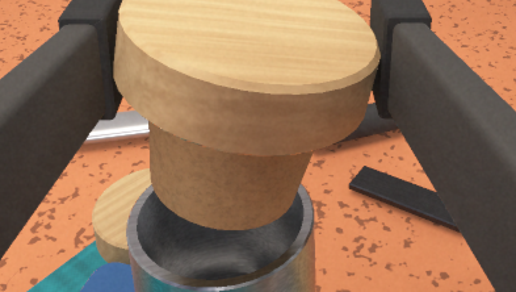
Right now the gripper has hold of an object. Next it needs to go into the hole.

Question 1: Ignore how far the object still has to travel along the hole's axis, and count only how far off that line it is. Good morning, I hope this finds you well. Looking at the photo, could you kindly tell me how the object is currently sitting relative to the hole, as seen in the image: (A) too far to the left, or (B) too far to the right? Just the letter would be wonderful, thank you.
B
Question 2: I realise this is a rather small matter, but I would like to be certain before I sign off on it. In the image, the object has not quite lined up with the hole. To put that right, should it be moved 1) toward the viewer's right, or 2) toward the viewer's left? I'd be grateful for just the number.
2
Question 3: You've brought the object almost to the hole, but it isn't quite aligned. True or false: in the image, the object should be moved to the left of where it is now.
True
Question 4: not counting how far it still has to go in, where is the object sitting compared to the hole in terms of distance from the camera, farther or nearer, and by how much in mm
nearer, 2.3 mm
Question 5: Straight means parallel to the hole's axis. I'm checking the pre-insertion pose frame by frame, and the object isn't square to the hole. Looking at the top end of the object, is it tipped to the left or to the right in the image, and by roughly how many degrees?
To the right, about 12°
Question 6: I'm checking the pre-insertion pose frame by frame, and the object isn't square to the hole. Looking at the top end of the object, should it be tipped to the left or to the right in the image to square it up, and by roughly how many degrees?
To the left, about 12°
